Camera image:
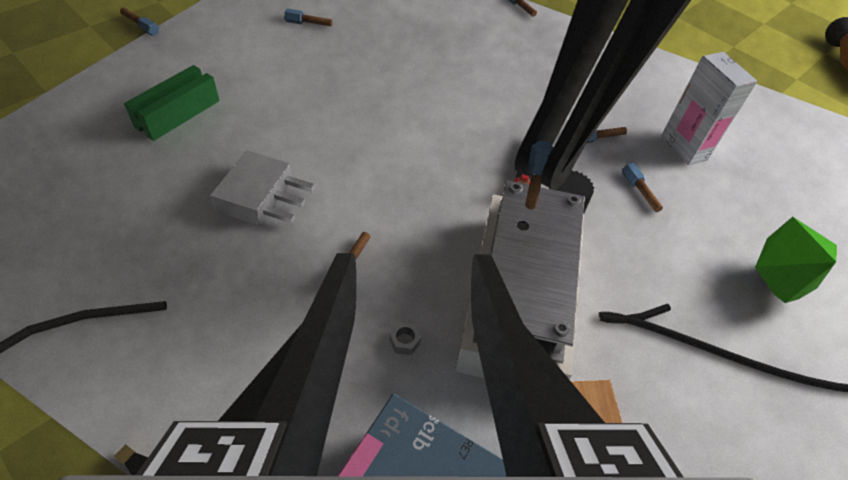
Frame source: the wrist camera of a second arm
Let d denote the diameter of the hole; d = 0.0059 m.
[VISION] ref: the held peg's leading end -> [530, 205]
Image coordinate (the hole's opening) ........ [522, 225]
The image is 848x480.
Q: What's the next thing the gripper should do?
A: Swing the held peg's back end 3.9 deg to the right, pivoting on its tip. Shift the held peg 0.6 mm to the left and 3.2 mm toward the viewer. Then push it straight in.
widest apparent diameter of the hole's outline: 13 px
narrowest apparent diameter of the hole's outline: 9 px
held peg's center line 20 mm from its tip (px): [537, 172]
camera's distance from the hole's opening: 27.5 cm
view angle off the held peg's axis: 45.2 deg
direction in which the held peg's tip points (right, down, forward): [-0.01, 0.65, 0.76]
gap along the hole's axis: 11.1 mm
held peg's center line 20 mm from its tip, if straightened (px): [540, 174]
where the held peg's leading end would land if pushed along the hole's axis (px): [525, 220]
